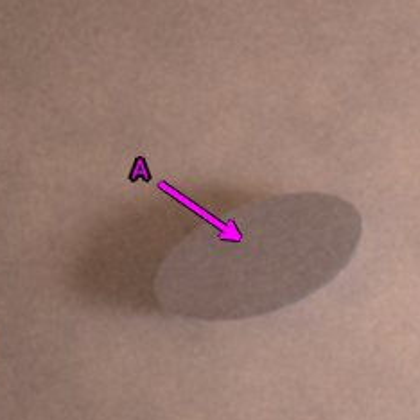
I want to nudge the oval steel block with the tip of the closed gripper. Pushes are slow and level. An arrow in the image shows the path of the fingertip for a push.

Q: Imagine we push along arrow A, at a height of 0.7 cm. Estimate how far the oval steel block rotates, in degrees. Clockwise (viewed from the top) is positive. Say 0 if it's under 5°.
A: 0
